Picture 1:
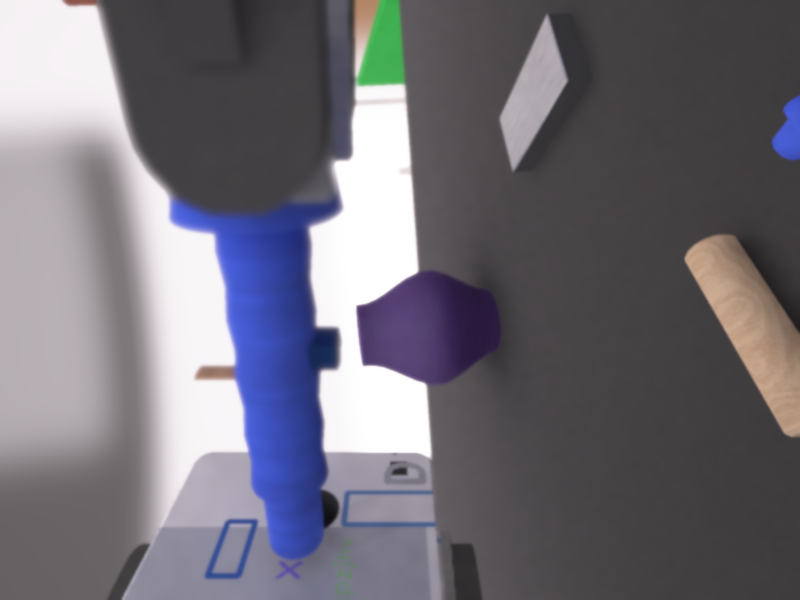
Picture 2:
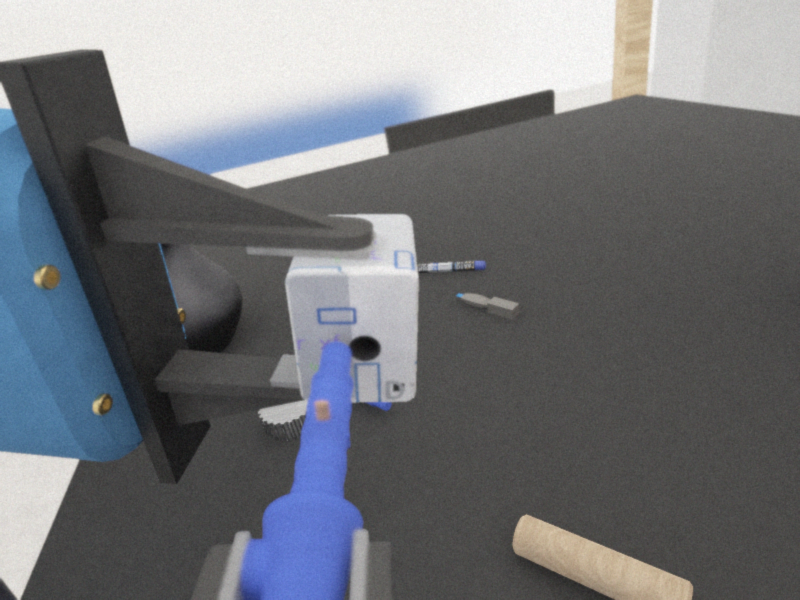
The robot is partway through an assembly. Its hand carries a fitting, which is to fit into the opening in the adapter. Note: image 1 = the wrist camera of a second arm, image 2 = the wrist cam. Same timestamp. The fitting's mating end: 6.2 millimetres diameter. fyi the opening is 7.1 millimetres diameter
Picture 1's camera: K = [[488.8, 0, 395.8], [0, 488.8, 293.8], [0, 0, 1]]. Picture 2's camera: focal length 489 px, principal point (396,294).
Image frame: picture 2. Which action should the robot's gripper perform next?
Shift the fitting 5.9 mm right. Then guide it straight in.
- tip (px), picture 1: (297,536)
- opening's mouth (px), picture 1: (312,509)
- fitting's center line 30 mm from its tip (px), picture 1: (271,304)
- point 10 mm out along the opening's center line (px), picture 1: (306,449)
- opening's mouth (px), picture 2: (364,348)
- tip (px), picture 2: (336,352)
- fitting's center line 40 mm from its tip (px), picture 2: (312,530)
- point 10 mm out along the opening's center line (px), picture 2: (362,379)
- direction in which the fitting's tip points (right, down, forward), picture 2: [-0.02, -0.53, 0.85]
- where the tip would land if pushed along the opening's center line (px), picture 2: (337,346)
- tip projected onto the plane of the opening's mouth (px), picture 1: (298,549)
